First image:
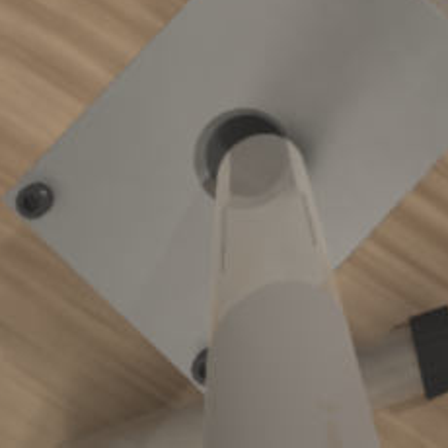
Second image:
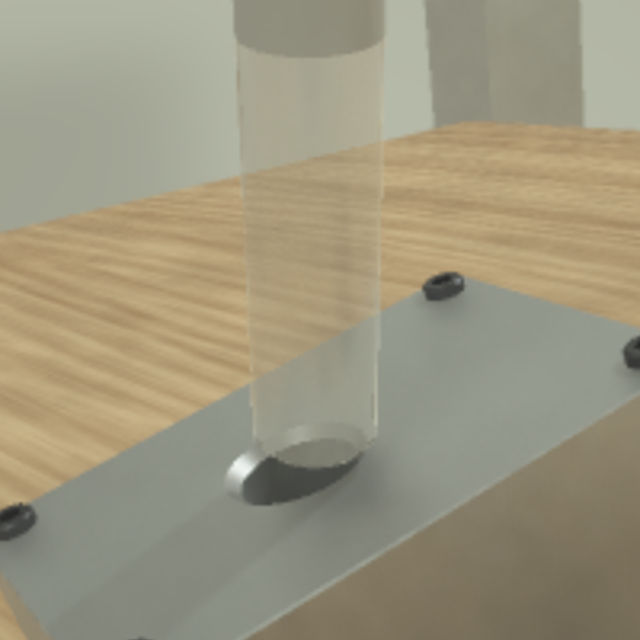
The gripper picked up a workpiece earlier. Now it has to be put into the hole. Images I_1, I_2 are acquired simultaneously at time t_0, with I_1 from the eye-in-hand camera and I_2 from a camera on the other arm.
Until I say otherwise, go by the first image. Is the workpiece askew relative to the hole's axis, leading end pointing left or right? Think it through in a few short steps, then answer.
Leading end at [261, 173]
50 mm back along its center line: [277, 330]
If it were straight, that would be at [138, 325]
The difference has a component of 130.8 px right
At about 8.14 px/mm, that's 130.8 / 8.14 = 16.1 mm
Its back end leans asin(16.1 / 50) = 19° that way, so its leading end points left
Answer: left

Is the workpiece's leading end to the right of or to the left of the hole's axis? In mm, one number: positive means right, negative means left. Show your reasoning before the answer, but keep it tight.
Leading end at [261, 173], hole at [244, 158]
Gap along the axis ≈ 4.5 mm
Pushed straight in, it lands at [268, 165]
Its miss has a component of 24.1 px right
Scale that way ≈ 4.95 px/mm
Offset = 24.1 / 4.95 = 4.9 mm
Answer: 4.9

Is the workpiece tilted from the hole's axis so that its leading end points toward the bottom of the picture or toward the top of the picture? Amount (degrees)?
2° up

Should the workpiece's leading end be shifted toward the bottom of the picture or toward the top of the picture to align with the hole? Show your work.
Leading end at [261, 173], hole at [244, 158]
Gap along the axis ≈ 4.5 mm
Pushed straight in, it lands at [268, 165]
Its miss has a component of 7.0 px toward the bottom of the picture
Scale that way ≈ 4.97 px/mm
Offset = 7.0 / 4.97 = 1.4 mm
Answer: up
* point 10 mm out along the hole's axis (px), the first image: [226, 177]
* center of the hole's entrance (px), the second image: [295, 461]
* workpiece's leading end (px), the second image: [314, 434]
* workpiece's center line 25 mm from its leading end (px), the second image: [312, 266]
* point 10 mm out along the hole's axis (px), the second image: [271, 398]
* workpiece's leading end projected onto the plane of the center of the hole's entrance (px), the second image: [325, 463]

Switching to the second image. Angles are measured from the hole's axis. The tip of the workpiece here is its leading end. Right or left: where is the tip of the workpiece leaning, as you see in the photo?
left

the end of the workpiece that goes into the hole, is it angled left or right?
left
